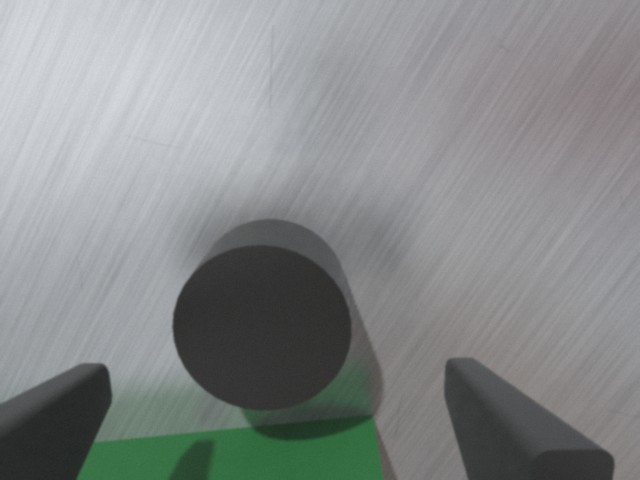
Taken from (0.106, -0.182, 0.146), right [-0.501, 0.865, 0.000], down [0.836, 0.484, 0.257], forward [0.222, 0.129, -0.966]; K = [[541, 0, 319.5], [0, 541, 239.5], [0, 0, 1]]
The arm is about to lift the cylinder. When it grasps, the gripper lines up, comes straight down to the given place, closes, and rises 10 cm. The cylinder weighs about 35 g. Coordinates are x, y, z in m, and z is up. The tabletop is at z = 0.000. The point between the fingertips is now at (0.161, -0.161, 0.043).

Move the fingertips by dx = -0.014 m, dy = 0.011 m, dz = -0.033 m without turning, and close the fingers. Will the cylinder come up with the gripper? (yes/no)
no
